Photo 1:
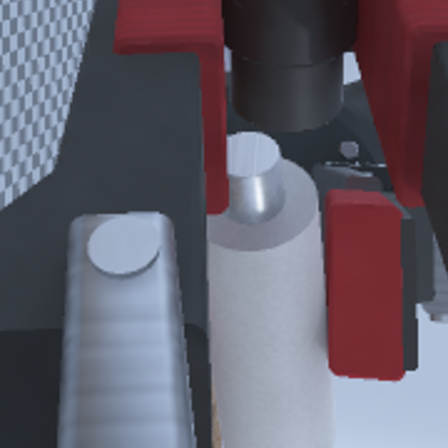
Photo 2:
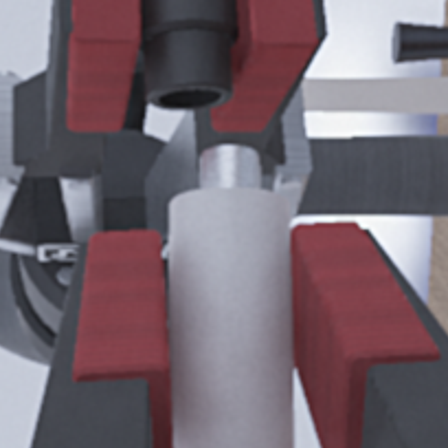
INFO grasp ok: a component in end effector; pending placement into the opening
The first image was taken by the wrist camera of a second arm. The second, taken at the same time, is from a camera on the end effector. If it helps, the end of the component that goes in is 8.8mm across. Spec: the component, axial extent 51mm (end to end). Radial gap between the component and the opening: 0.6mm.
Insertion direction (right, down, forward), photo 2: [-0.06, -0.98, 0.16]
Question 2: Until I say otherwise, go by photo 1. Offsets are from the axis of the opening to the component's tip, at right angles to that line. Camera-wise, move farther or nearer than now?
Nearer
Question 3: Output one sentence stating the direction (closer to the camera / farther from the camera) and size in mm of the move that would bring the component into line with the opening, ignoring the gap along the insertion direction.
Move it 3.8 mm closer to the camera.
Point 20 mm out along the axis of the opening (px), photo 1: x=285, y=239
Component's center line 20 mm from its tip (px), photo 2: x=230, y=288
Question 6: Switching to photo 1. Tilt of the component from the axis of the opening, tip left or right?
Left
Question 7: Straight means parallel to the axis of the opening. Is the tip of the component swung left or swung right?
It's swung left.
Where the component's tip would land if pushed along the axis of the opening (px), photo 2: x=225, y=90
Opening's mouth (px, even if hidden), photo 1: x=286, y=101
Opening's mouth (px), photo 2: x=190, y=99
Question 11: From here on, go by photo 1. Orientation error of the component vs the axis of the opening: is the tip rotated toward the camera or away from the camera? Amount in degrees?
Toward, 6°
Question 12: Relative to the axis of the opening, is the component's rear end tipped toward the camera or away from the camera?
Away
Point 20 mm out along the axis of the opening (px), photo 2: x=198, y=227
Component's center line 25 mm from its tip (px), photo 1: x=263, y=295
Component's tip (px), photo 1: x=246, y=153
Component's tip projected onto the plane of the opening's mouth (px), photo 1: x=246, y=84
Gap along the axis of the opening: 10.0 mm
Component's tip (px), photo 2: x=229, y=155
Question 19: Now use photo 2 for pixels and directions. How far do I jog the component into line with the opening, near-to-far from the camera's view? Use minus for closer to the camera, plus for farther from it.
+3.1 mm
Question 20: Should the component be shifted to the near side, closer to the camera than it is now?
No
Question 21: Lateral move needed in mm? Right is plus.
-5.5 mm
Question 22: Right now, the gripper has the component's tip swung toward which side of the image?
Right
